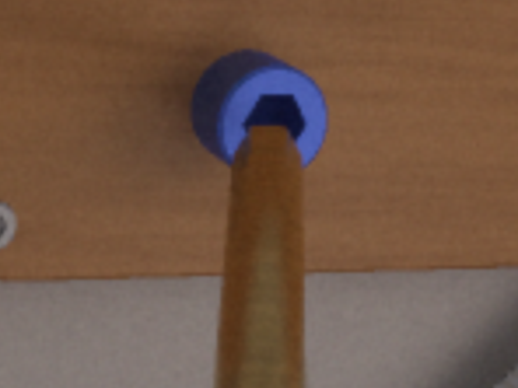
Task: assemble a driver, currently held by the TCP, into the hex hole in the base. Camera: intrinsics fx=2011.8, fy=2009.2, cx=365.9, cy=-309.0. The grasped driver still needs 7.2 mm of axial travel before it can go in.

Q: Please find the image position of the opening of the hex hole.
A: (274, 124)

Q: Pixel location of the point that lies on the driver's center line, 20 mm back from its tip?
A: (264, 243)

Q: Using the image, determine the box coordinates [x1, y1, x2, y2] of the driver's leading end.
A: [234, 124, 300, 183]

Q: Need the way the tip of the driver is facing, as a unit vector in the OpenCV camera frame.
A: [-0.04, -0.12, 0.99]

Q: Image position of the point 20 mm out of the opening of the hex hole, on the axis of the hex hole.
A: (359, 177)

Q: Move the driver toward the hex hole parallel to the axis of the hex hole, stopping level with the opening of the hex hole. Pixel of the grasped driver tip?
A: (240, 136)

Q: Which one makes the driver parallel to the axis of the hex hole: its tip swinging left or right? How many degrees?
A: 21° left

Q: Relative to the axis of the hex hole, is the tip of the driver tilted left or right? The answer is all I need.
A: right

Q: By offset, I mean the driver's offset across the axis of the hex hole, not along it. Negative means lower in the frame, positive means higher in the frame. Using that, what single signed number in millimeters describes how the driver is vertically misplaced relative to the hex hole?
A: -1 mm

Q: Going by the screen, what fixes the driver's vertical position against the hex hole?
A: Bring it higher

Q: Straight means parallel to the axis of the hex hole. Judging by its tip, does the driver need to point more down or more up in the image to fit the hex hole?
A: down

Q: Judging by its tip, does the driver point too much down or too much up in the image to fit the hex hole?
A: up

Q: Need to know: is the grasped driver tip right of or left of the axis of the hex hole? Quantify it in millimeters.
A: 3 mm left

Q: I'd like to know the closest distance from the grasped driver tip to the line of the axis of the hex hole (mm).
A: 3
